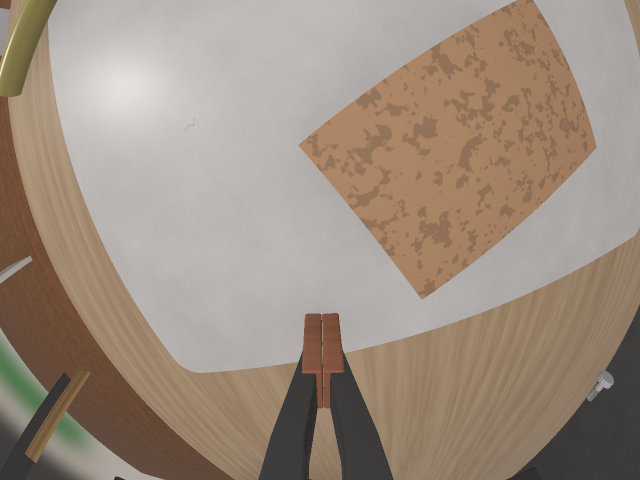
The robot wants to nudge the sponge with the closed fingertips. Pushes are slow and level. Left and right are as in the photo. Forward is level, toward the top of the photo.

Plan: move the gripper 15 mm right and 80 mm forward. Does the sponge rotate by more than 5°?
Yes.

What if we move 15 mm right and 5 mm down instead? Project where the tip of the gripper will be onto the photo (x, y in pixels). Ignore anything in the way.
(352, 326)

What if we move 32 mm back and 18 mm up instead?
(322, 403)

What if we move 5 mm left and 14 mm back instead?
(312, 353)
